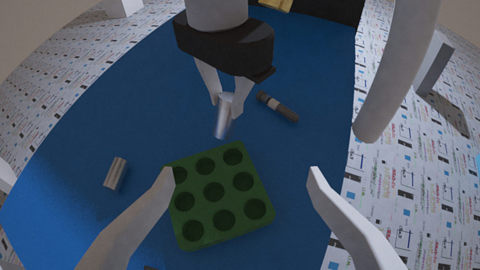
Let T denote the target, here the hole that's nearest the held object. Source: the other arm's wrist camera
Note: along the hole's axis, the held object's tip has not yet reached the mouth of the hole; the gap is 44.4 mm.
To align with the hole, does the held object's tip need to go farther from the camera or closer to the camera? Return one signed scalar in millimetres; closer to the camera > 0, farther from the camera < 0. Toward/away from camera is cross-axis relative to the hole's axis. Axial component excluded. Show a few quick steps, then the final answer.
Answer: Tip at [222, 133], hole at [232, 156]
Gap along the axis ≈ 44.4 mm
Pushed straight in, it lands at [225, 151]
Its miss has a component of 6.0 px farther from the camera
Scale that way ≈ 0.58 px/mm
Offset = 6.0 / 0.58 = 10.3 mm
So: +10.3

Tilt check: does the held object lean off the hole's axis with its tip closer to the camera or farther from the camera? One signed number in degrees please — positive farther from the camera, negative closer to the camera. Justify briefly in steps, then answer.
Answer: If it were straight, the held object would be seen about 37° from end-on
It's seen about 56° from end-on
Its upper end leans 56 - 37 = 19° farther from the camera, so its tip points closer to the camera
So: -19

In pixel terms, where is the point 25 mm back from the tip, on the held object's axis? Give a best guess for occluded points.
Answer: [225, 117]

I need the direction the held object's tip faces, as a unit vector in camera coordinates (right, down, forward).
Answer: [-0.22, 0.80, 0.55]

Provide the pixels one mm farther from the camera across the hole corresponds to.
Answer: 0.6

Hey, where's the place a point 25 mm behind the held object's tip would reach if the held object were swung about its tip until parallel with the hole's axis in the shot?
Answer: [220, 121]
